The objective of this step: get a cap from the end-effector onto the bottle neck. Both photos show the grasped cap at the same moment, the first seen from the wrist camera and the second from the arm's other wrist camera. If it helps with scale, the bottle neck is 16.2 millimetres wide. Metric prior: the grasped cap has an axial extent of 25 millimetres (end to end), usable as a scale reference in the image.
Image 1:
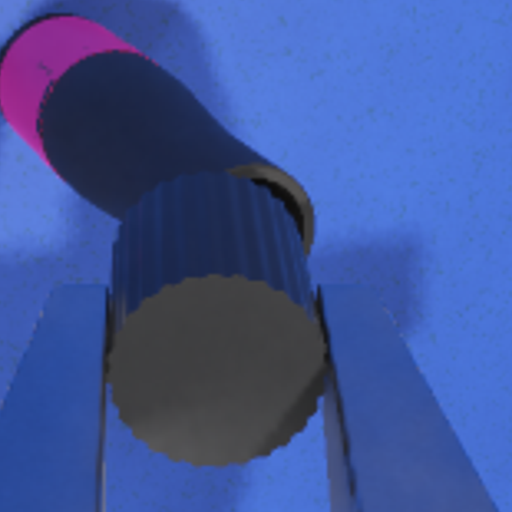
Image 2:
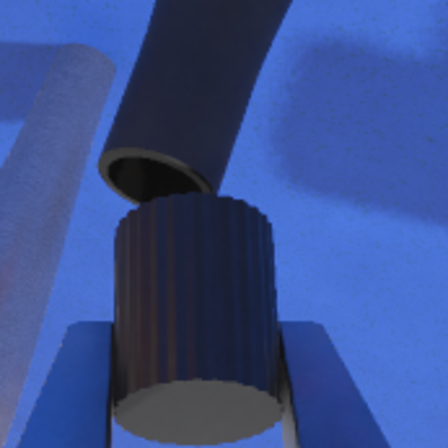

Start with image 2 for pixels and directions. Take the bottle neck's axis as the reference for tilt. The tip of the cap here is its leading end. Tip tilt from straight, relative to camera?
7.8° away from the camera.
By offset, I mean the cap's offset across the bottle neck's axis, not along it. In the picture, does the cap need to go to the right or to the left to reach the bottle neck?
It needs to go to the left.
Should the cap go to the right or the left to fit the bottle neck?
It should go to the left.
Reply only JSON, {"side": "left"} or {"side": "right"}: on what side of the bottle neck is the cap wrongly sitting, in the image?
{"side": "right"}
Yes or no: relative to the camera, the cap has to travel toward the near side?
No
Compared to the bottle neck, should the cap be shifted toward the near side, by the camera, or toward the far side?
Toward the far side, 1.1 mm.
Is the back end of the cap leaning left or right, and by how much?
Right, 17.0°
